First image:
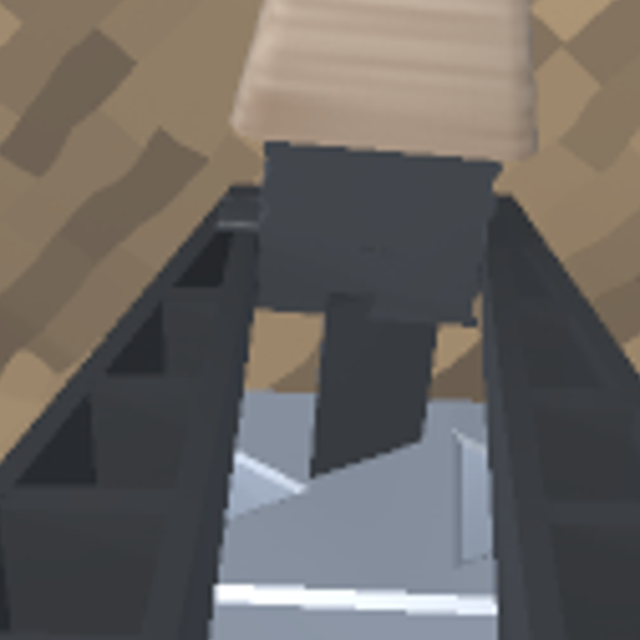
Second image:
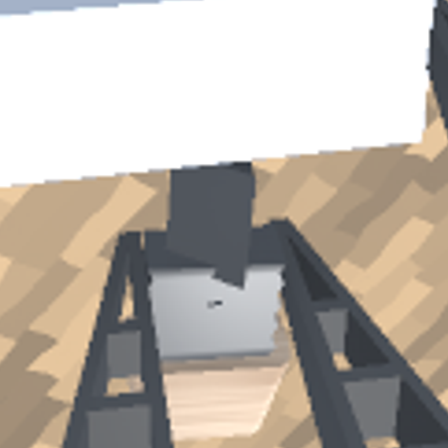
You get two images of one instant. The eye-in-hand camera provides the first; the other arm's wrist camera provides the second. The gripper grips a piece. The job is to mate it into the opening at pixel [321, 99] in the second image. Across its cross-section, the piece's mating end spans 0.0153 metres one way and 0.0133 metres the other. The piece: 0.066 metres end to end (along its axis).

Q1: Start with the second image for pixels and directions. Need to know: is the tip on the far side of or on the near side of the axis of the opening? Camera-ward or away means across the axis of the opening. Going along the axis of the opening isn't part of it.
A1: near side
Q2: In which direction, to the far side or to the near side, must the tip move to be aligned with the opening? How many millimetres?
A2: 3.9 mm to the far side
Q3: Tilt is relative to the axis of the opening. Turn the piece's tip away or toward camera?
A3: away
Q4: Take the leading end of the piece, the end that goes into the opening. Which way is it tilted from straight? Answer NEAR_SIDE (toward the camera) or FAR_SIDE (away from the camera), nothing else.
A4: NEAR_SIDE
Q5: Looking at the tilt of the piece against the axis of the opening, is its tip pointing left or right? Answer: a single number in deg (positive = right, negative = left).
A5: 4
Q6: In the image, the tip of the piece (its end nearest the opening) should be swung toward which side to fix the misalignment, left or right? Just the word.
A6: left
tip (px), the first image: (349, 437)
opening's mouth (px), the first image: (208, 484)
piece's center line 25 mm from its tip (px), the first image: (368, 271)
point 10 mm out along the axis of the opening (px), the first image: (206, 426)
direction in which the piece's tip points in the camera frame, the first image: [-0.11, 0.89, 0.45]
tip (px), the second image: (222, 149)
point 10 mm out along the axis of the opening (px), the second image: (319, 148)
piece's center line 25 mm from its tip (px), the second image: (212, 258)
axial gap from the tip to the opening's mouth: 8.6 mm
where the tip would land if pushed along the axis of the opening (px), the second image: (223, 107)
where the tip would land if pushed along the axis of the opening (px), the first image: (347, 486)
